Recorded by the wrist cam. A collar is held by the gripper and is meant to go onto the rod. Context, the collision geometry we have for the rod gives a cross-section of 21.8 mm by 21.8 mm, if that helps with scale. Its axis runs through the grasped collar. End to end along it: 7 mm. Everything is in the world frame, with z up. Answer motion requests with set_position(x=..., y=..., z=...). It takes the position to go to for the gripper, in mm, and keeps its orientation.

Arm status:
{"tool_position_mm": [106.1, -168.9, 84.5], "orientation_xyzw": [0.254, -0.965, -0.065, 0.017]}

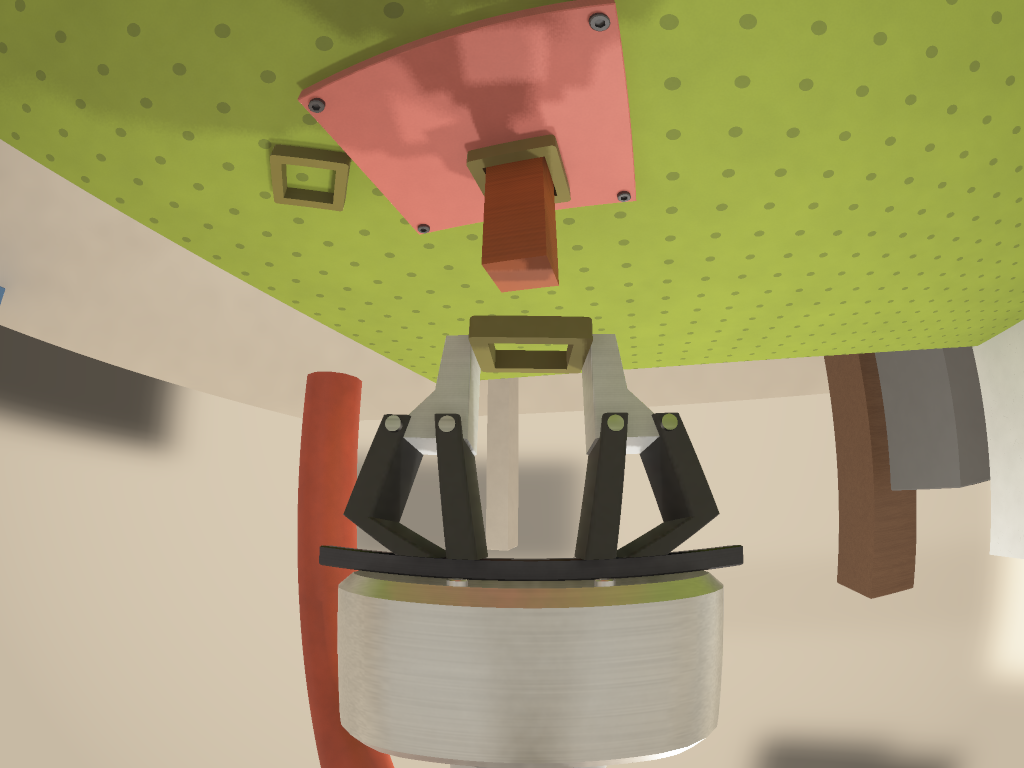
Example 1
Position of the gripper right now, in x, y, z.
[106.1, -168.9, 84.5]
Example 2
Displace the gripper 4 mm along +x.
set_position(x=110.1, y=-168.9, z=84.5)
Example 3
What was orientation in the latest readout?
[0.254, -0.965, -0.065, 0.017]
